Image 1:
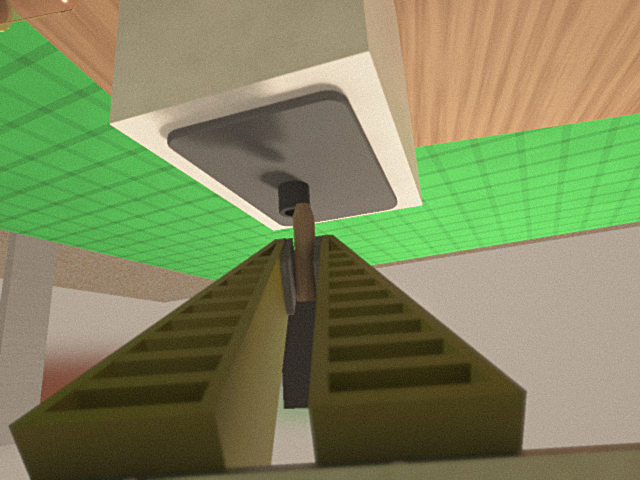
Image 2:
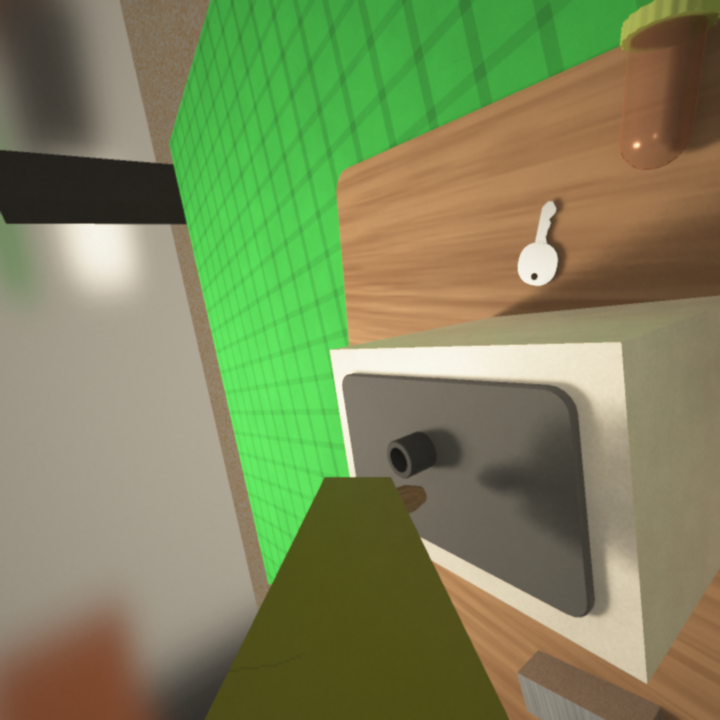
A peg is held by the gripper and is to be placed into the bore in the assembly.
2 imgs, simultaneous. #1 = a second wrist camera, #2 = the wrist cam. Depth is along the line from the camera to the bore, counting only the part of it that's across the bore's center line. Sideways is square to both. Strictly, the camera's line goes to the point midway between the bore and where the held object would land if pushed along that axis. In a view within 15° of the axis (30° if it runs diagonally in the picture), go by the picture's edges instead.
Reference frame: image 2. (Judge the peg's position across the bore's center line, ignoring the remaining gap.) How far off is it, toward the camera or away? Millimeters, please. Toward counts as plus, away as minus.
+6 mm
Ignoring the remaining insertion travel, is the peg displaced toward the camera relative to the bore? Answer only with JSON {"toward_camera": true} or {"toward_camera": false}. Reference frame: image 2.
{"toward_camera": true}
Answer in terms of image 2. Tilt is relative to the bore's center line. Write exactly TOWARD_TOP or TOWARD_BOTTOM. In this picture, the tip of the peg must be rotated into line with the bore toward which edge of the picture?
TOWARD_TOP
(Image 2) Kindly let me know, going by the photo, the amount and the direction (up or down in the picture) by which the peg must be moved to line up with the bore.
Up, 12 mm
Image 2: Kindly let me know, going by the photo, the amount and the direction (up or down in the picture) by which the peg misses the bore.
Down, 12 mm
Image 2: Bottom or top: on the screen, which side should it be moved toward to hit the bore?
top
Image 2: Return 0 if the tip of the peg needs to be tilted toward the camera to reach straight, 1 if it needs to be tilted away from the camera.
1
